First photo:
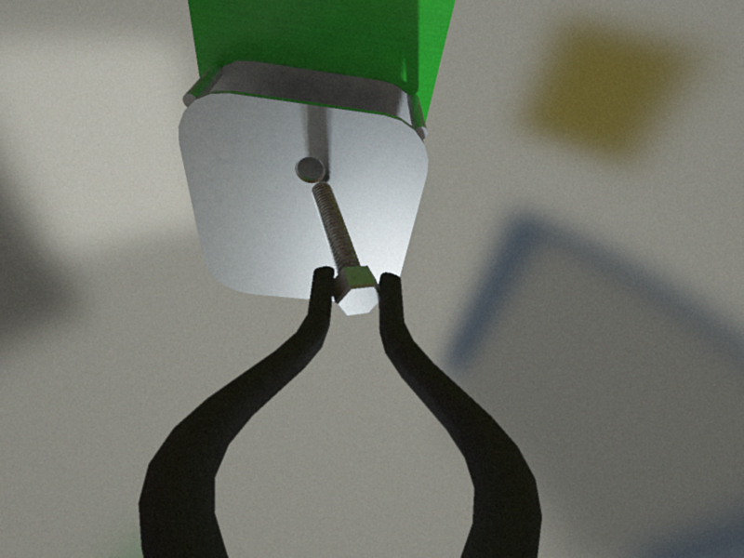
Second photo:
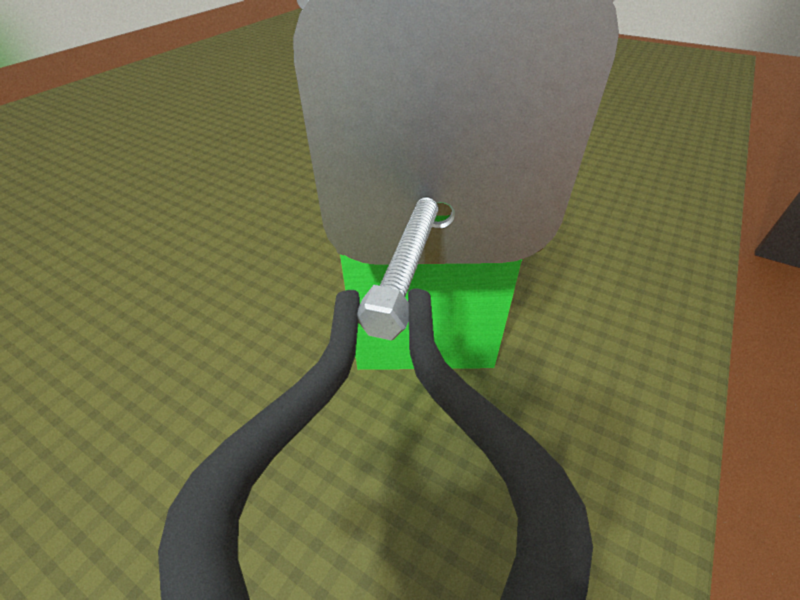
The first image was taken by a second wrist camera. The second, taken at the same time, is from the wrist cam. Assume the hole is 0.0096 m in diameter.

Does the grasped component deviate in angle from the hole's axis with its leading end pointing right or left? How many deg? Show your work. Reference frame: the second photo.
Leading end at (427,207)
50 mm back along its center line: (385,307)
If it were straight, that would be at (436,312)
The difference has a component of 50.0 px left
At about 3.68 px/mm, that's 50.0 / 3.68 = 13.6 mm
Its tail end leans asin(13.6 / 50) = 16° that way, so its leading end points right
Answer: Right, 16°

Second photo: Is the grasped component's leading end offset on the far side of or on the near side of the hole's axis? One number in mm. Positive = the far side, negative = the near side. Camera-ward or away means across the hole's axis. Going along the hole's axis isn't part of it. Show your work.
The second photo: leading end at (427,207), hole at (439,215)
The first photo: leading end at (321,190), hole at (310,170)
Let g be the gap along the axis, d the offset away from the second photo's camera, and s the offset to the right in the second photo
s ≈ -4.0 mm
In the second photo it looks -3.4 mm out along the axis: 0.58 g + 0.82 d + 0.02 s = -3.4
In the first photo it looks 6.1 mm out along the axis: 0.5 g - 0.83 d + 0.24 s = 6.1
Solving: g = 3.4 mm, d = -6.5 mm
Answer: -6.5

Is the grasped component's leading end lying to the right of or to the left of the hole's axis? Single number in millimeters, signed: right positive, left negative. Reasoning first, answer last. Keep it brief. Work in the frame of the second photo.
Leading end at (427,207), hole at (439,215)
Gap along the axis ≈ 3.4 mm
Pushed straight in, it lands at (426,201)
Its miss has a component of 11.1 px left
Scale that way ≈ 2.78 px/mm
Offset = 11.1 / 2.78 = 4.0 mm
Answer: -4.0
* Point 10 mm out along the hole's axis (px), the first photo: (307,184)
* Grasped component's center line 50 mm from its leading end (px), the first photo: (354,285)
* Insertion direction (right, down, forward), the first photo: [-0.01, -0.70, 0.71]
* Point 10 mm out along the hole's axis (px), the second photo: (441,231)
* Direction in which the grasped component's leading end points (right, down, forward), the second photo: [0.27, -0.70, 0.67]
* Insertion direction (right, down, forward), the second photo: [-0.01, -0.72, 0.69]
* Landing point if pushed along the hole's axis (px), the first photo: (322,185)
